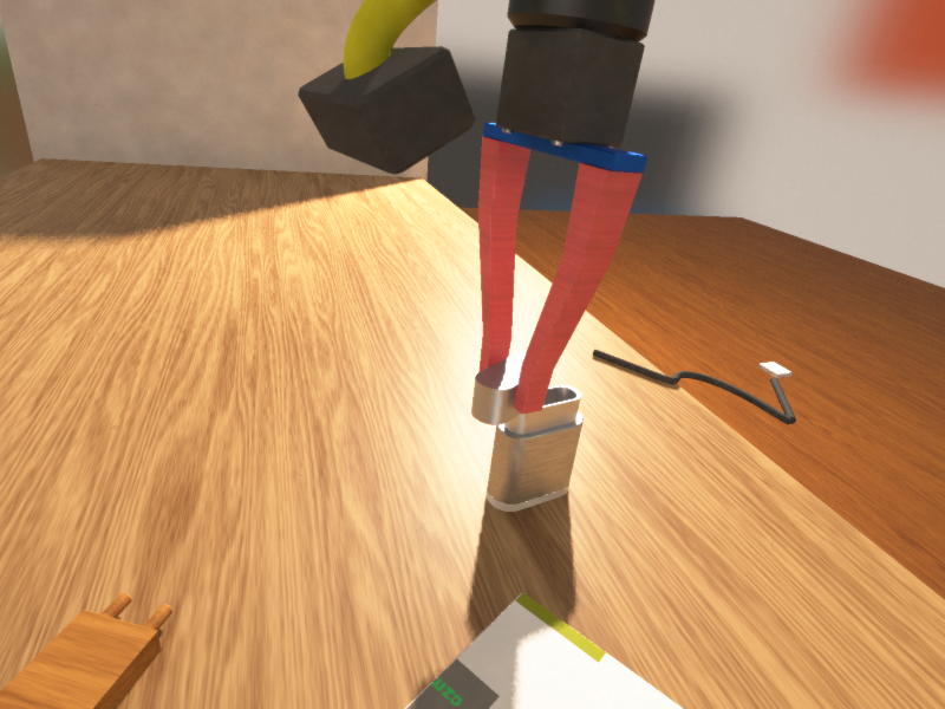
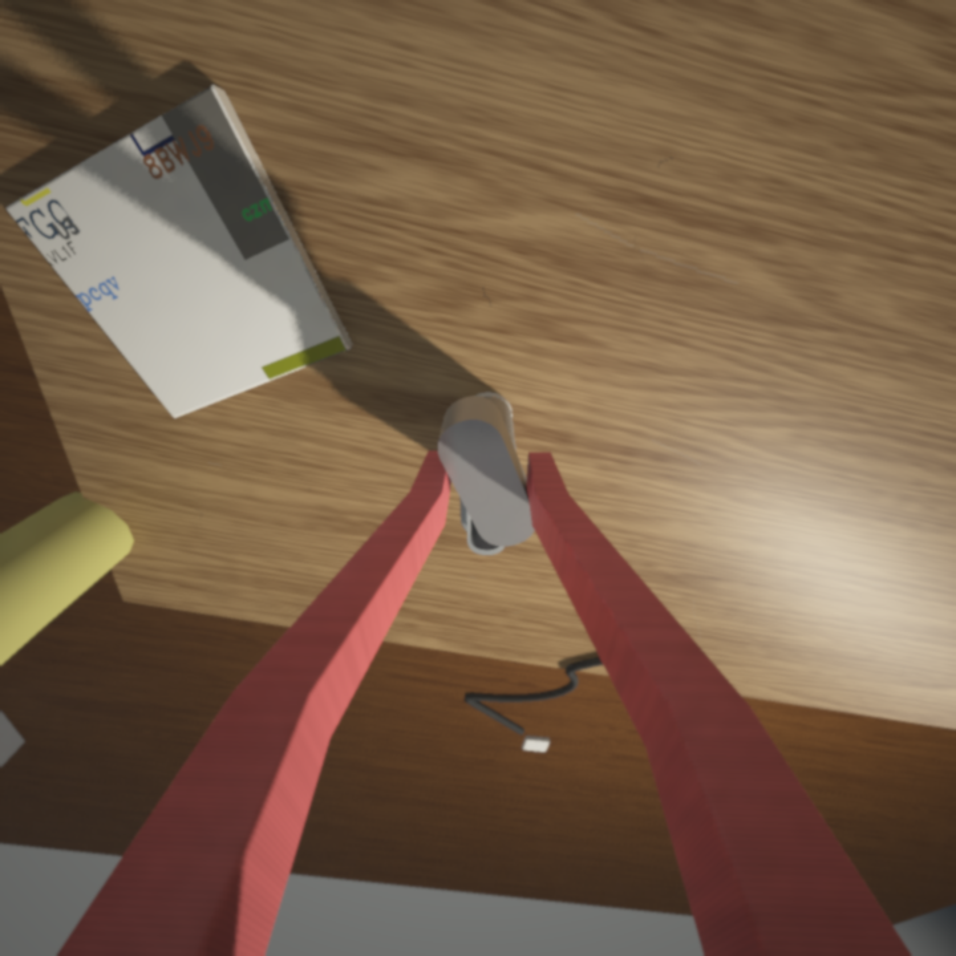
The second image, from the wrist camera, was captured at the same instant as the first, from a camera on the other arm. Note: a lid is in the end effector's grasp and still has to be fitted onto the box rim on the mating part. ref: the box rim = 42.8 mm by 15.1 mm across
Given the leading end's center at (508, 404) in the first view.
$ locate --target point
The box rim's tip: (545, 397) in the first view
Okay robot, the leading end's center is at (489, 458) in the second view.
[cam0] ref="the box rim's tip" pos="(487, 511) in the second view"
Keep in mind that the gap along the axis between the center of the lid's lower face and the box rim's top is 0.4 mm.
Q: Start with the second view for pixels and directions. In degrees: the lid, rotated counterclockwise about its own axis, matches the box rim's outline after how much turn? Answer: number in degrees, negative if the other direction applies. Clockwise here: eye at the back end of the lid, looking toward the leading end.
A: -22
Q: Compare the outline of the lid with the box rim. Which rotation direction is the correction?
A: Clockwise
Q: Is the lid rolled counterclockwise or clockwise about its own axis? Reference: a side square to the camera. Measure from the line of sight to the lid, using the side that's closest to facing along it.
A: Counterclockwise
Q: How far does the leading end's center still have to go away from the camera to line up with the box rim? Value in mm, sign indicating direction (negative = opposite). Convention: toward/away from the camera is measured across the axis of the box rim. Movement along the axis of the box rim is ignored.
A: 22.6
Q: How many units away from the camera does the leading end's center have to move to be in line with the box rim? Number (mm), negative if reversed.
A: 22.6
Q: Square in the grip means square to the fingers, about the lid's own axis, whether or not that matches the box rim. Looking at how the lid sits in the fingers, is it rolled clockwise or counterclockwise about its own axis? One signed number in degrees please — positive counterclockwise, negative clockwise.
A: 22
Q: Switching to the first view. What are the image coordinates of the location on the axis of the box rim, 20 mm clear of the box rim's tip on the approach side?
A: (551, 362)
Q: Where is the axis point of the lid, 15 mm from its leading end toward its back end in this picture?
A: (512, 377)
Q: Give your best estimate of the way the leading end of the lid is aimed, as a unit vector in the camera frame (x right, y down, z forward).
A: [-0.10, 0.90, 0.43]
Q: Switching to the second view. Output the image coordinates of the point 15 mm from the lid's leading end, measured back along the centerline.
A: (489, 482)
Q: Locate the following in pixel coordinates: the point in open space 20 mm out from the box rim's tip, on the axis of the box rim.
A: (486, 547)
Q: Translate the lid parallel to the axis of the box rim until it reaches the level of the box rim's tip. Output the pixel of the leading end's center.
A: (489, 458)
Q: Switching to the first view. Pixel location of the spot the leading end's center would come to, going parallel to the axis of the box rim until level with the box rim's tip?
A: (507, 404)
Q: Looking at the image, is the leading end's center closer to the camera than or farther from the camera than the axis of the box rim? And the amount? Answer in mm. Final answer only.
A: Closer, 14.0 mm
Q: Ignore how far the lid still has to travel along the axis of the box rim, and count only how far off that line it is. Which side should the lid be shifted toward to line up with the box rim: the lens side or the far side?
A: the far side
